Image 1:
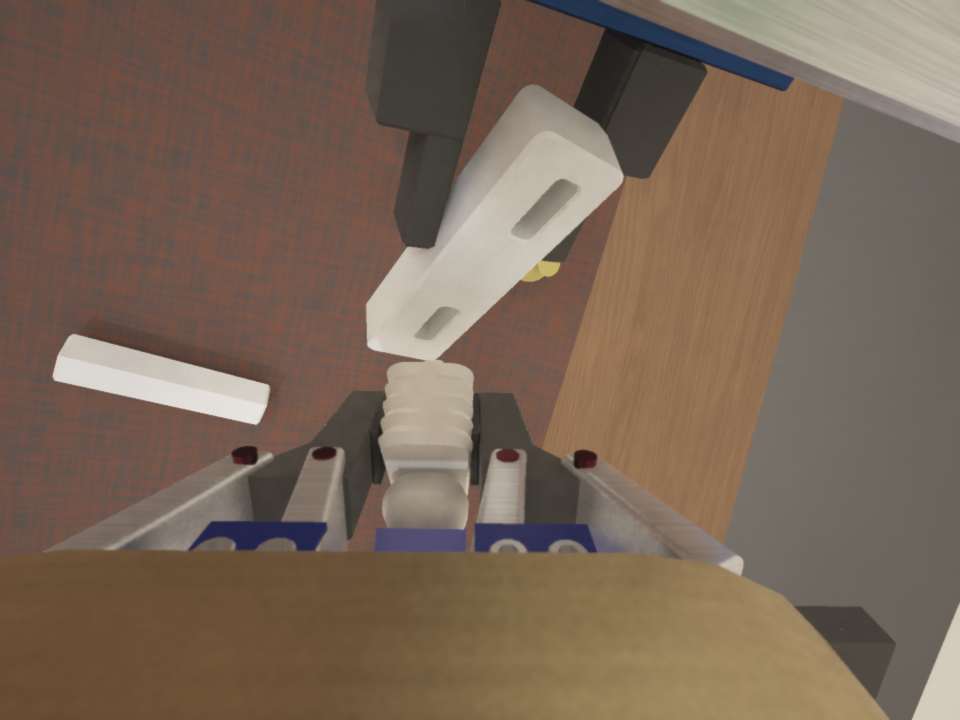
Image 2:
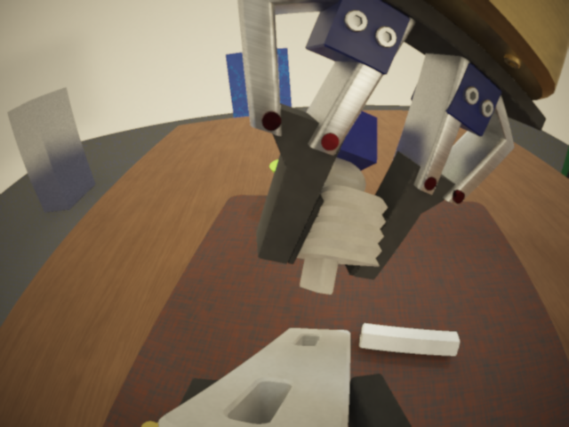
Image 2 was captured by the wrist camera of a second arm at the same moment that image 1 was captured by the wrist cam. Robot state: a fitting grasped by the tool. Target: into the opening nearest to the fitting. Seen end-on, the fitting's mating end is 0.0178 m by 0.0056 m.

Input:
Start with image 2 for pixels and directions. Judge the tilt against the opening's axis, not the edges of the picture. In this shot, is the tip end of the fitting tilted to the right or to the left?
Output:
It's tilted to the left.

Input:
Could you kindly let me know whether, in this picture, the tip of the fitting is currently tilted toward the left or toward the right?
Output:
The tip is tilted toward the left.

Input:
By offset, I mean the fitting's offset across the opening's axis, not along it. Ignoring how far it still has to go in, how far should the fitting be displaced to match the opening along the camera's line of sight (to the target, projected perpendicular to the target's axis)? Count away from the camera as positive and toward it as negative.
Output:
-1.0 mm

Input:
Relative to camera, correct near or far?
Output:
Near

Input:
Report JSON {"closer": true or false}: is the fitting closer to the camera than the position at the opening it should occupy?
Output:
{"closer": false}

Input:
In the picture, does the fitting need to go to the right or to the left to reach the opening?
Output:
It needs to go to the left.

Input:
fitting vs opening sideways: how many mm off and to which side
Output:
1.7 mm, right
